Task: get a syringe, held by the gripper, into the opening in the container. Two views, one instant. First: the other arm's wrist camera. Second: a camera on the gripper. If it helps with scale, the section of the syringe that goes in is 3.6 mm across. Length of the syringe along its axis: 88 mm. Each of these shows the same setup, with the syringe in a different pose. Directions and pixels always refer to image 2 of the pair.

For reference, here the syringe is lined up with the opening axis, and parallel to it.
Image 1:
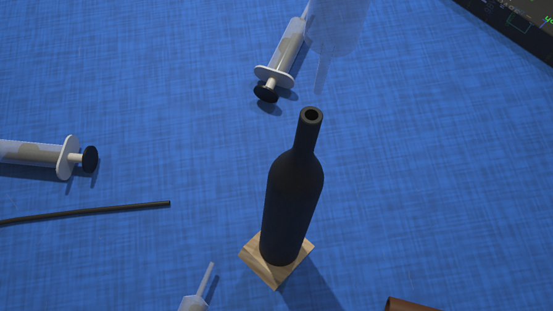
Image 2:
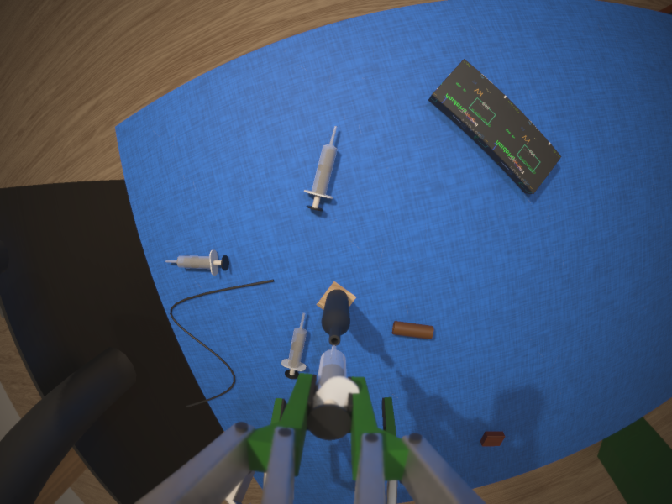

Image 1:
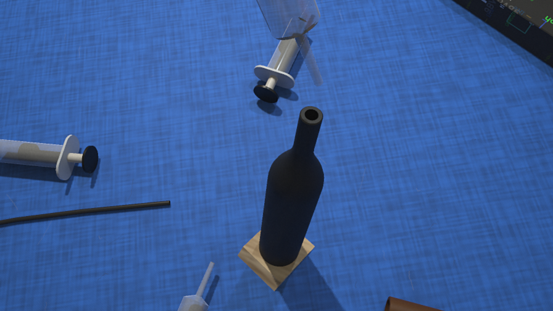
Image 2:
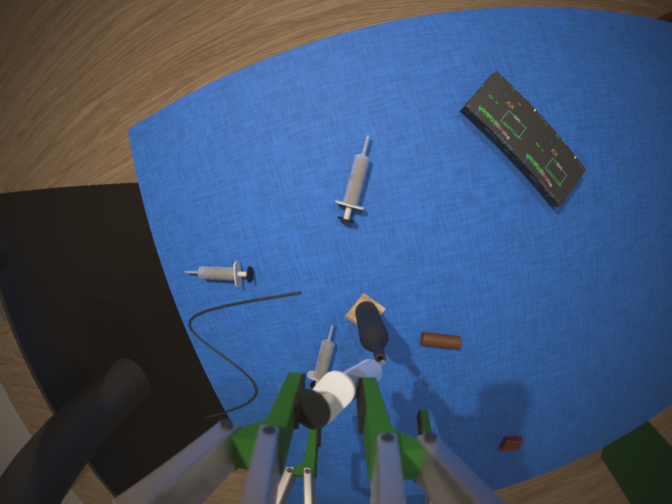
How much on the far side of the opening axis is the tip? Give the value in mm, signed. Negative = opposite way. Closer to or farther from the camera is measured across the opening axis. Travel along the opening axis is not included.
-3.1
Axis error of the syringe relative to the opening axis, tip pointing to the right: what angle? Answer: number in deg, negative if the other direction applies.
23
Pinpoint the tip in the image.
[383, 362]
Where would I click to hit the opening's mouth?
[380, 359]
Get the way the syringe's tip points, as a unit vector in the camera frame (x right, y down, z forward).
[0.47, 0.08, 0.88]
